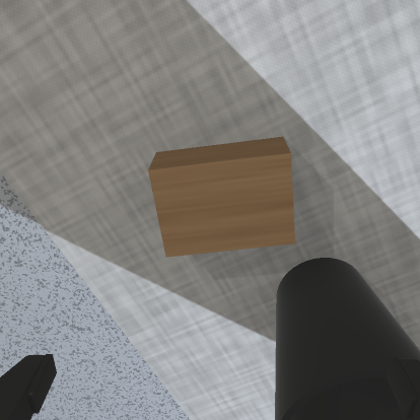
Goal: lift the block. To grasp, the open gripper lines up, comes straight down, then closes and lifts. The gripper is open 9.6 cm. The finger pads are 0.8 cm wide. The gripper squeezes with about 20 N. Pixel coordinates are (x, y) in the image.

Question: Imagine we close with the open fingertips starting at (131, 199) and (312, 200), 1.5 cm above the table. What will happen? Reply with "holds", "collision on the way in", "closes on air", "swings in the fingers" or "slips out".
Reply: holds
